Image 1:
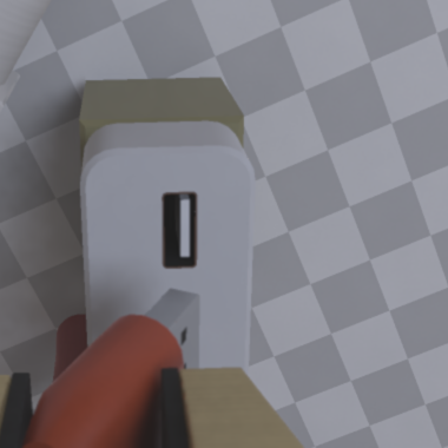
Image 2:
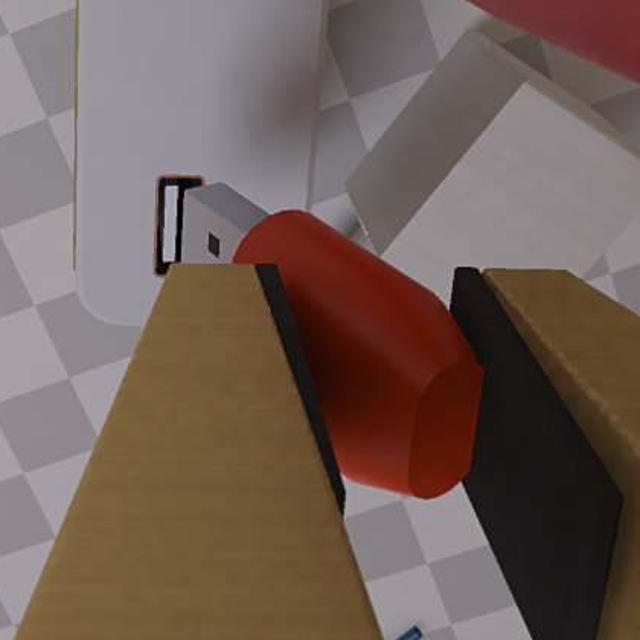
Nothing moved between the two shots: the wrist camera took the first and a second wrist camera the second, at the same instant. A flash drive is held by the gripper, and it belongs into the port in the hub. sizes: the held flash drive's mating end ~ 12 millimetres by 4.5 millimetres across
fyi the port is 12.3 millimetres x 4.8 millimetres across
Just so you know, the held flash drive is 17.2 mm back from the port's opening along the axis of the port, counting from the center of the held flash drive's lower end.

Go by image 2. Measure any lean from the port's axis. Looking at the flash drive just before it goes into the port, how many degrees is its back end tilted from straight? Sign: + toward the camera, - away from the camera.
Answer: -6.4°
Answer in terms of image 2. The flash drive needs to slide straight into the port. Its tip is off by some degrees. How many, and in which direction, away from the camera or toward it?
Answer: 6.4 degrees, toward the camera.
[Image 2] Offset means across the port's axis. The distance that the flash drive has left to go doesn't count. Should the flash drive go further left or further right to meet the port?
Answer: left
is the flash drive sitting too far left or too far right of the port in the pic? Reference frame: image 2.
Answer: too far right
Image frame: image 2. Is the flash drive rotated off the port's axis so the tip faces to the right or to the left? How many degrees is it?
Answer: left, 27.4°
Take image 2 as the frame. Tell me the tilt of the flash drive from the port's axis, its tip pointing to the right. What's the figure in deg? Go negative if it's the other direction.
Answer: -27.4
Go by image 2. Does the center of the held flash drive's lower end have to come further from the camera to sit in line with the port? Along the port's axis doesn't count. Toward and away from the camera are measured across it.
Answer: yes
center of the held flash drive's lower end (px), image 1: [184, 329]
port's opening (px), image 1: [179, 230]
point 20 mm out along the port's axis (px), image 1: [192, 293]
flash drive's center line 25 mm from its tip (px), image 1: [94, 439]
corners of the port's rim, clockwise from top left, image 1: [163, 194], [195, 193], [195, 266], [164, 267]
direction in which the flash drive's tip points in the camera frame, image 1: [0.44, -0.29, 0.85]
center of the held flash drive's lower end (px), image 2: [199, 240]
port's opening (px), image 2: [178, 227]
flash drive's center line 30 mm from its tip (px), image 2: [410, 402]
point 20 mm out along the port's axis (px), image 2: [191, 317]
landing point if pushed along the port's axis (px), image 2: [187, 170]
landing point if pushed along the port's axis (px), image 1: [175, 271]
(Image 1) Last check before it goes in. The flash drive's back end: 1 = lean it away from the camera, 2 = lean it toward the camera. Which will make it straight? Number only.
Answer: 1
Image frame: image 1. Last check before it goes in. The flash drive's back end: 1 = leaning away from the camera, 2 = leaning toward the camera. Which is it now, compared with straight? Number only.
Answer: 2
